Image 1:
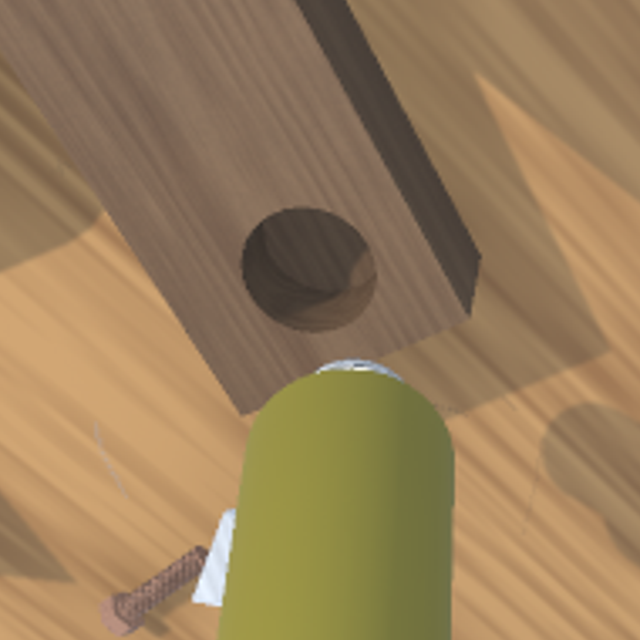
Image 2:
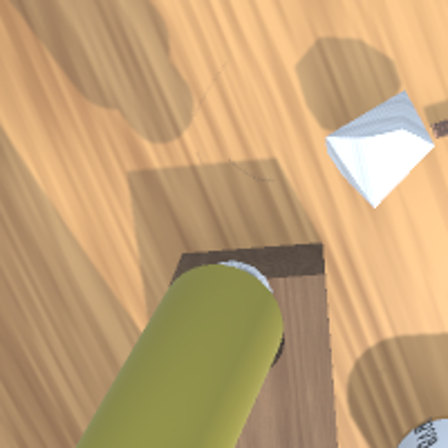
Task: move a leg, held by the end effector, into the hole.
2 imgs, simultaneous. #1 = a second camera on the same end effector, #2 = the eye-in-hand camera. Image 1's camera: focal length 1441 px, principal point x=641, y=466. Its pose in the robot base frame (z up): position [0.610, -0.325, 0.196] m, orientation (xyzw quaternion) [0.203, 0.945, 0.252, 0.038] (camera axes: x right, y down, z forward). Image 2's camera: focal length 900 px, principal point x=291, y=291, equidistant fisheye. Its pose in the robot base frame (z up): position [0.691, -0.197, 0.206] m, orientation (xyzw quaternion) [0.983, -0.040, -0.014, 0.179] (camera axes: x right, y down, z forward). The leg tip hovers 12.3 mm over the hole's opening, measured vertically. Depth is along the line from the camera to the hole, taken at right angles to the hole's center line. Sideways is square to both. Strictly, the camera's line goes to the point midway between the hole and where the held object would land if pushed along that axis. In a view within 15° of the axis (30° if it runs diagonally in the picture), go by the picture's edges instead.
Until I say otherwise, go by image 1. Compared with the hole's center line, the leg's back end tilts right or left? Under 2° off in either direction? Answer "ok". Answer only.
Right

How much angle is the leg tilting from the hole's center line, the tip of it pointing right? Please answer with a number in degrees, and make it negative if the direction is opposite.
-4

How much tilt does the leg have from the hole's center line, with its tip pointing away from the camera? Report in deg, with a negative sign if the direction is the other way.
6

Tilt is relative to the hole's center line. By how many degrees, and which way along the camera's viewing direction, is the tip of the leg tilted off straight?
6° away from the camera

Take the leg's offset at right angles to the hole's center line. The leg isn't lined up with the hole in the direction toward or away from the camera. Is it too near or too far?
Too far

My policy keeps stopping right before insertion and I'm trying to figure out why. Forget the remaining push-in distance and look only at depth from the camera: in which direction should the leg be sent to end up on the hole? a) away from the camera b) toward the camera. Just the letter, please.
b

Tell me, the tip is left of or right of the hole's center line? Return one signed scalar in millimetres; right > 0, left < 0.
12

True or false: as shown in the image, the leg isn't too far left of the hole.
True
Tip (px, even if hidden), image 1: x=355, y=415
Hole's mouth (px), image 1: x=309, y=271
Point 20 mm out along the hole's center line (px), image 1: x=279, y=336
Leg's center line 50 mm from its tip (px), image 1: x=336, y=628
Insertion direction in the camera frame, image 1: [-0.03, -0.49, 0.87]
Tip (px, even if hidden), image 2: x=235, y=295
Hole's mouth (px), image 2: x=245, y=341
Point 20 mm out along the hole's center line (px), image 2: x=240, y=381
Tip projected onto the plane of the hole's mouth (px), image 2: x=239, y=275
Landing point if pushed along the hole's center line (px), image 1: x=368, y=372

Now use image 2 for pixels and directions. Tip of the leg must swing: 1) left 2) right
1

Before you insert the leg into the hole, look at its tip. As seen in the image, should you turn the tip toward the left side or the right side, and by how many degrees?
The left side, 7 degrees
